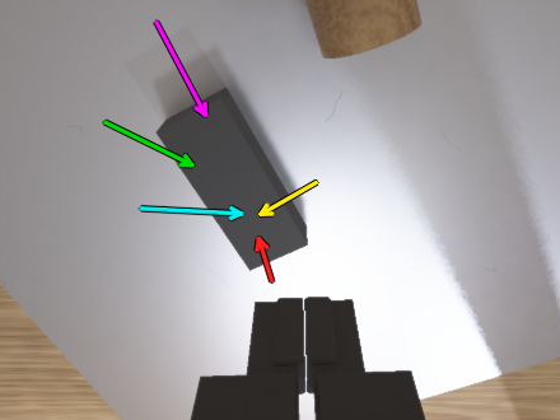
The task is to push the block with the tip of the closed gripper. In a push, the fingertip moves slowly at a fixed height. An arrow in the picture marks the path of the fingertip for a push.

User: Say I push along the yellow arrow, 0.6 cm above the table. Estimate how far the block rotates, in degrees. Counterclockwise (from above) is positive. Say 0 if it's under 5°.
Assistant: -37

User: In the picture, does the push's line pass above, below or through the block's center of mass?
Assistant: Below it

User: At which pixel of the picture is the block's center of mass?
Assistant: [238, 183]

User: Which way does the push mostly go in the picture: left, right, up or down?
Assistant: left

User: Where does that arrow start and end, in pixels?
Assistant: From [316, 182] to [260, 214]
